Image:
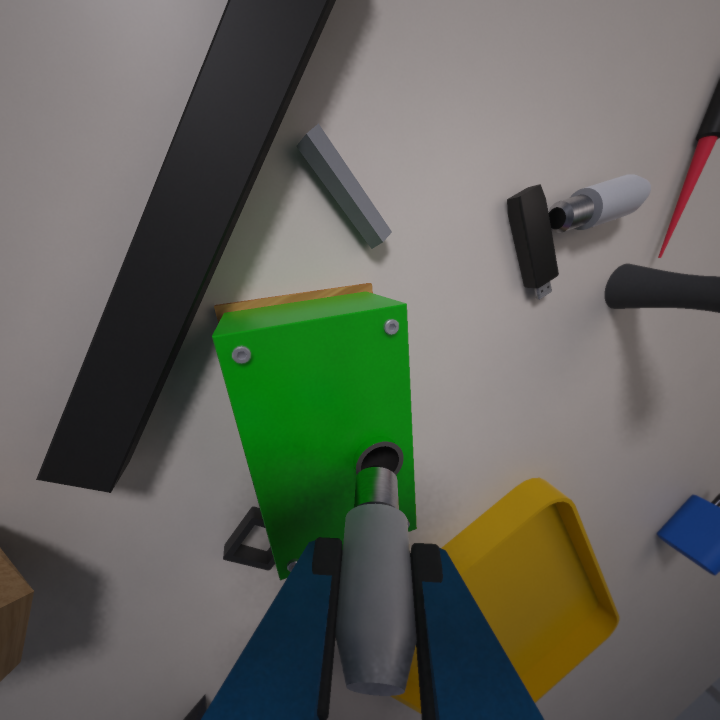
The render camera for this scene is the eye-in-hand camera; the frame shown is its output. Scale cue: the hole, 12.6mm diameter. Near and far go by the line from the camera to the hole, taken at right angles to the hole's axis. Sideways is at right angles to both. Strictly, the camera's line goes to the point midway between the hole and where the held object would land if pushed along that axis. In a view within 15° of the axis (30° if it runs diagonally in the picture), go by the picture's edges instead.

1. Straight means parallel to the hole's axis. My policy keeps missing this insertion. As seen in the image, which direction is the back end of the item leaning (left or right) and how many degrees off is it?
Left, 25.8 degrees
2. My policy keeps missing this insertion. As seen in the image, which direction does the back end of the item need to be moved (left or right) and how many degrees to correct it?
Right, 25.8 degrees
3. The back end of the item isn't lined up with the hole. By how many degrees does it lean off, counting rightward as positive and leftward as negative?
-25.8°
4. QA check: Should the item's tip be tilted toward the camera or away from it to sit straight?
The tip should be tilted 5.6° away from the camera.
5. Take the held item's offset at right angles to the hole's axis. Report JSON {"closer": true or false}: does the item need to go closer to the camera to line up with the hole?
{"closer": true}
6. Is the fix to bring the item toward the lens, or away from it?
Toward the lens, 0.7 mm.
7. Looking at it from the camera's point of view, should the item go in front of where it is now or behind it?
front
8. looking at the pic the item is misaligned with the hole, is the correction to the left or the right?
to the right
